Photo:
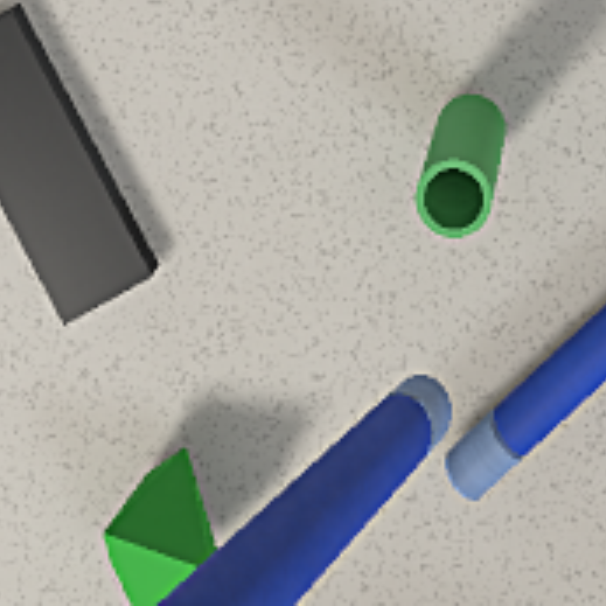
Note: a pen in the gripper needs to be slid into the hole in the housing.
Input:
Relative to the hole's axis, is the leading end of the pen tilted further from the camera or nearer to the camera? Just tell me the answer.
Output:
further

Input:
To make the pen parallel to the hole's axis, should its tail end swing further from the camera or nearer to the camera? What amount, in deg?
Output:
further, 16°

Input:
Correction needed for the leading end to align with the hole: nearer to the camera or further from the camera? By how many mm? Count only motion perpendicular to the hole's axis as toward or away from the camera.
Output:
nearer, 12 mm

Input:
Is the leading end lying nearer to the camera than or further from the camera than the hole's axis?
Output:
further

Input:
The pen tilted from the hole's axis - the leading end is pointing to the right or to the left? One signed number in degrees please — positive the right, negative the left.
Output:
11

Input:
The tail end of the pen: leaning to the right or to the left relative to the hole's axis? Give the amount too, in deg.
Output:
left, 11°

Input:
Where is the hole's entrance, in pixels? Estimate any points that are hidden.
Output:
[453, 198]

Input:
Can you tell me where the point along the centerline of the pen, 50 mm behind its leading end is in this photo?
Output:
[309, 524]

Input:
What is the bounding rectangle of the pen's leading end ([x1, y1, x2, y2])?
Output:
[398, 381, 446, 438]

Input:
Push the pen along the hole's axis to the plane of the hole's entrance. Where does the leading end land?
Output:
[453, 273]

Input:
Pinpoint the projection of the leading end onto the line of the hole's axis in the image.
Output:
[423, 322]

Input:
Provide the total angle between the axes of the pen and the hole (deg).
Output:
20°
